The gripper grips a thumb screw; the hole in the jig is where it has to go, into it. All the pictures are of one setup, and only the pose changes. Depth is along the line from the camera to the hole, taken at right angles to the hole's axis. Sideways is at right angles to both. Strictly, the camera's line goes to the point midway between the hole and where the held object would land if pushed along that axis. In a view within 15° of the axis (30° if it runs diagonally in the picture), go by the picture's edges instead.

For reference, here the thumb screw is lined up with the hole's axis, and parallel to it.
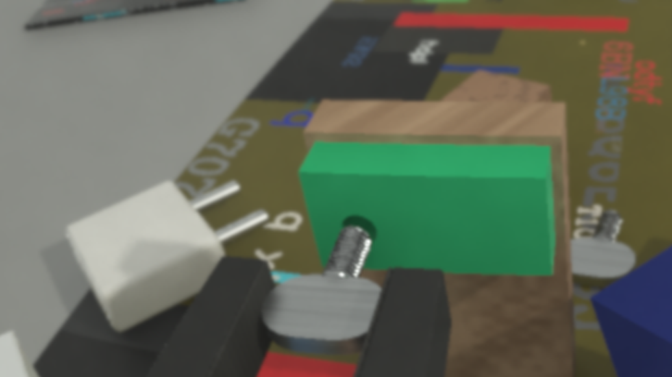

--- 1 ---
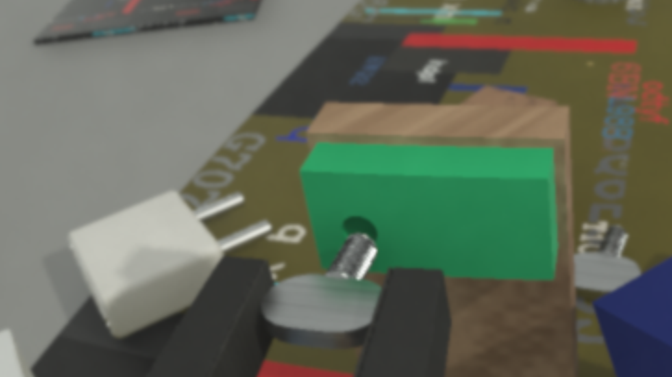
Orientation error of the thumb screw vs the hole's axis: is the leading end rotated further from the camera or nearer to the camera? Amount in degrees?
further, 3 deg
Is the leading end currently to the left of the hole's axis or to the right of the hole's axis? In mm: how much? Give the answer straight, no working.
right, 1.4 mm
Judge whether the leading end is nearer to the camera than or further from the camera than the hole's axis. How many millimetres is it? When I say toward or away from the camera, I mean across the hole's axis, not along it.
further, 1.8 mm
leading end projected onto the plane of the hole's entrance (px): (363, 242)

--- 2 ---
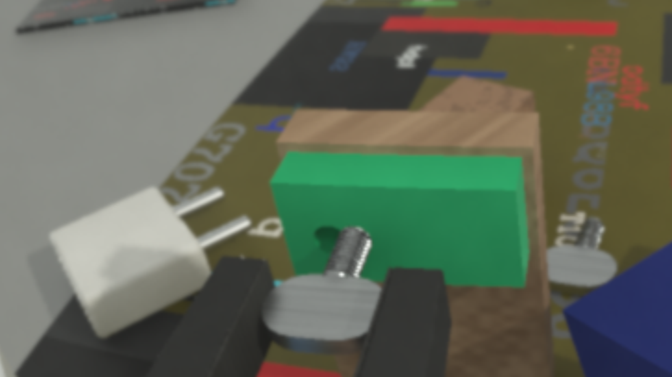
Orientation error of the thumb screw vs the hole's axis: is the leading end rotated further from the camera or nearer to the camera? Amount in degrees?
0 deg
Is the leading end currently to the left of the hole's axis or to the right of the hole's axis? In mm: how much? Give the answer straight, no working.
right, 3.9 mm
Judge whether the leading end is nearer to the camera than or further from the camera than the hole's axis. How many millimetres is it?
nearer, 3.0 mm
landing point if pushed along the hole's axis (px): (356, 238)
